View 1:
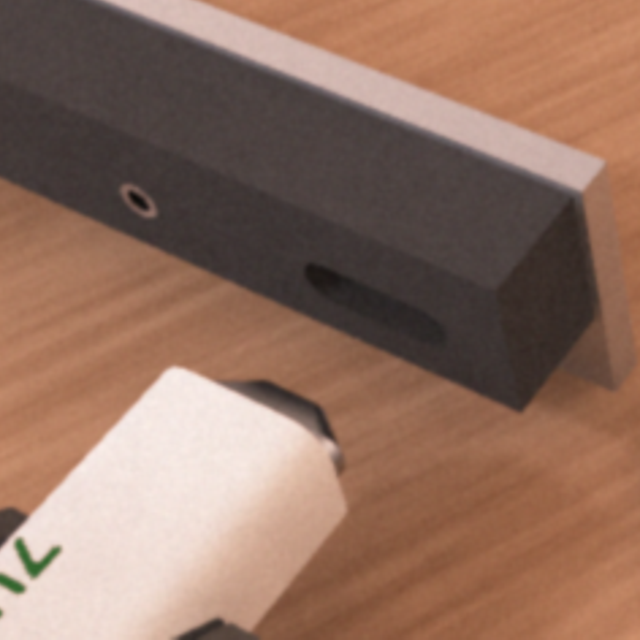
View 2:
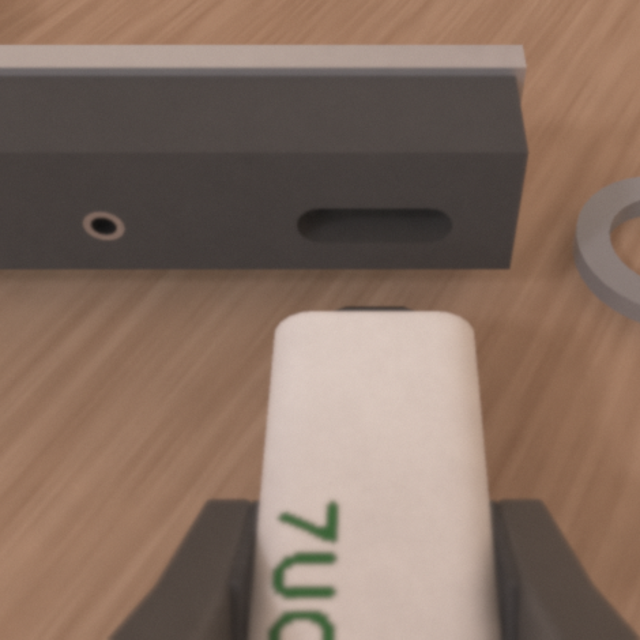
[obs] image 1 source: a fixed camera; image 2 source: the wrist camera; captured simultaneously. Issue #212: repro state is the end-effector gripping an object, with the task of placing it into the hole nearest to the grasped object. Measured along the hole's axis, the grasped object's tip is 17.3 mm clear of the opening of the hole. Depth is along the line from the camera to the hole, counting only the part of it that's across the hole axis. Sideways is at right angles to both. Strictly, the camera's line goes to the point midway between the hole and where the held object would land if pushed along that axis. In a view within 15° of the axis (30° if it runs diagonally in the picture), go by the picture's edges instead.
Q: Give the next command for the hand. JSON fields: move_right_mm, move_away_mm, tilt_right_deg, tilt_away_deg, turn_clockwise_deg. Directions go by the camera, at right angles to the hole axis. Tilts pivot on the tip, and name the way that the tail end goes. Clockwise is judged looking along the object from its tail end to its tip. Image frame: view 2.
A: {"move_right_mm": 0.0, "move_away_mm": 0.0, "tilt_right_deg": 0, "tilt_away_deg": 0, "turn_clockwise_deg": 0}

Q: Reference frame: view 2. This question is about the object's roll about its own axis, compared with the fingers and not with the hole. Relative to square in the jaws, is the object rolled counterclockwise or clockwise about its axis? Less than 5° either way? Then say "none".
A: none
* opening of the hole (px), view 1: (375, 305)
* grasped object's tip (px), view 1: (294, 399)
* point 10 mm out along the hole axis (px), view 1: (329, 358)
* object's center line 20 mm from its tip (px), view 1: (192, 517)
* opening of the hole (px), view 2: (374, 226)
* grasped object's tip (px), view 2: (374, 313)
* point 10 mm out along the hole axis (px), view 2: (374, 274)
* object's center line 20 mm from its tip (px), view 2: (374, 435)
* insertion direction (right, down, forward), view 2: [0.00, -0.73, 0.68]
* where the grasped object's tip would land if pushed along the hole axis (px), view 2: (374, 226)
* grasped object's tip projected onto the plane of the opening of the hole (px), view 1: (375, 305)
